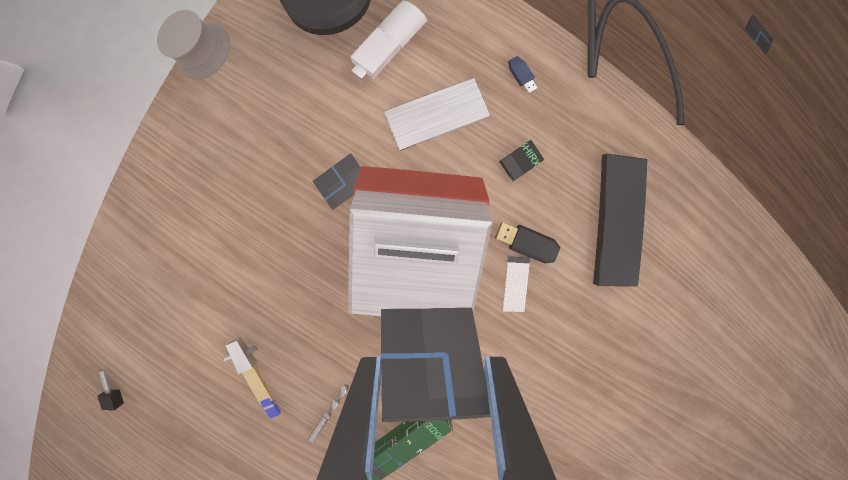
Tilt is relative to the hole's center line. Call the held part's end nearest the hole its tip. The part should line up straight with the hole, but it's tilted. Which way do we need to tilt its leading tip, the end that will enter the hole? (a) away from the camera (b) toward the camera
a
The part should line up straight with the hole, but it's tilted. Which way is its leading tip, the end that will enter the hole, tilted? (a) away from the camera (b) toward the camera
b
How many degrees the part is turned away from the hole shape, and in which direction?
3.1° counterclockwise
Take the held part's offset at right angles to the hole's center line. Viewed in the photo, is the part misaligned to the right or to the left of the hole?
Right
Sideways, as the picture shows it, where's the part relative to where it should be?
Too far right
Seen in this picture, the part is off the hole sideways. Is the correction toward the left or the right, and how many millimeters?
Toward the left, 3.1 mm
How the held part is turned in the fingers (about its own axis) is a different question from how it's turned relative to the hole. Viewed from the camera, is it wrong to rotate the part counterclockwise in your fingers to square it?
No
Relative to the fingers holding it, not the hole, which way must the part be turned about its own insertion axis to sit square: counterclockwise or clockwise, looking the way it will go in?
Counterclockwise
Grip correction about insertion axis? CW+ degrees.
-3.2°
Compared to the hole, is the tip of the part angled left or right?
Left.
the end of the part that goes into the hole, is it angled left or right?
left
